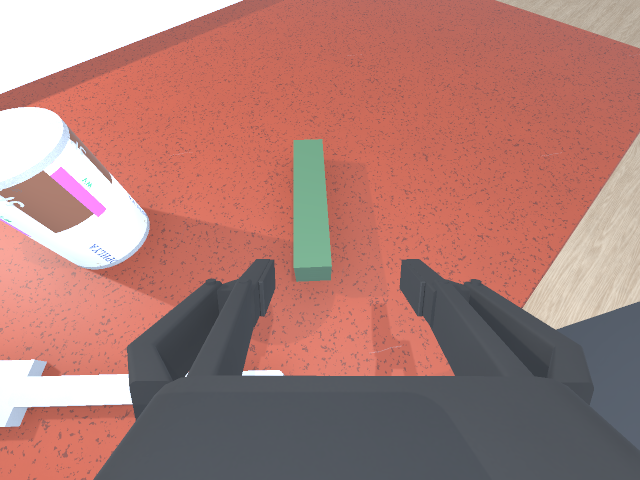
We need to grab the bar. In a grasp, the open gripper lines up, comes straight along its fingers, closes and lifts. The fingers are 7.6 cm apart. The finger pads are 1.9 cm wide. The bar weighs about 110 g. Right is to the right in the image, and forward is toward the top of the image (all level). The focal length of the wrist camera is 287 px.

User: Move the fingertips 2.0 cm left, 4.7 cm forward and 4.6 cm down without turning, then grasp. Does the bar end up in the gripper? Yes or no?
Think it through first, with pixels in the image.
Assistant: Open fingertips: (263, 244) and (354, 244)
Their height above the table: 2.8 cm
Way in: clear.
The fingers overlap it by 1.0 cm from their tips.
Width at the pads: 3.0 cm
Once gripped, the pads press on it head-on.
Weight: about 110 g
Center of mass: (310, 203)
The pads can hold that.
Answer: Yes

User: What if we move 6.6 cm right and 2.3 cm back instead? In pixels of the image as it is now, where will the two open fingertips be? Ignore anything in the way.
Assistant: (388, 310) and (523, 311)

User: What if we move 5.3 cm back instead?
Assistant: (267, 368) and (414, 368)

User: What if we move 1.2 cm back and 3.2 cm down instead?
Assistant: (280, 308) and (391, 308)

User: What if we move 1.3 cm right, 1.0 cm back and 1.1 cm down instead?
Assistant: (296, 295) and (418, 296)
